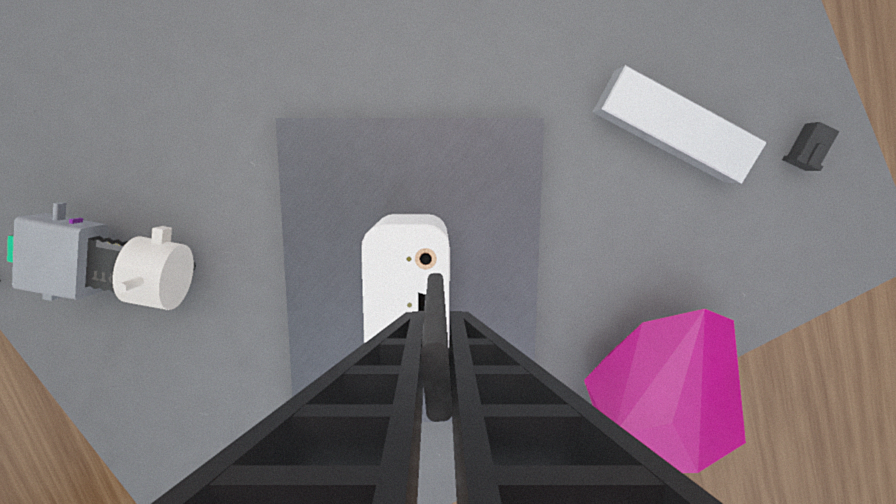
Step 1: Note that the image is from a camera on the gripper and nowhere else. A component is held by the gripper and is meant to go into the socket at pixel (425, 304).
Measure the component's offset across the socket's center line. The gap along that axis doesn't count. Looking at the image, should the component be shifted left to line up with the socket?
Yes
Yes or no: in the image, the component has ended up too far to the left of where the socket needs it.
No
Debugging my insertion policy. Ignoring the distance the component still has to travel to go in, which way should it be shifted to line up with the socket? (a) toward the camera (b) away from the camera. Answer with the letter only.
b
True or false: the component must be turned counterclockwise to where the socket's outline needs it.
False
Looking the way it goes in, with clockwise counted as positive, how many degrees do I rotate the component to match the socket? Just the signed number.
+5
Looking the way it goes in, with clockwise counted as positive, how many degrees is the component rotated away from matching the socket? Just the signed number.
-5
